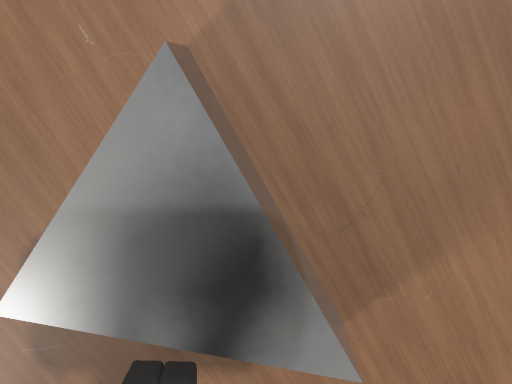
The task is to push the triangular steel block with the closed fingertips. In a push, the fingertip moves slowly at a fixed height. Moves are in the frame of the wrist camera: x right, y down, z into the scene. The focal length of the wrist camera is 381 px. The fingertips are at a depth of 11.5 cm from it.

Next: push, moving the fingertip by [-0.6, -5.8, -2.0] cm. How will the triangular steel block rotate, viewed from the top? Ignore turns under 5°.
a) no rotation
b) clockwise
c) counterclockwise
b
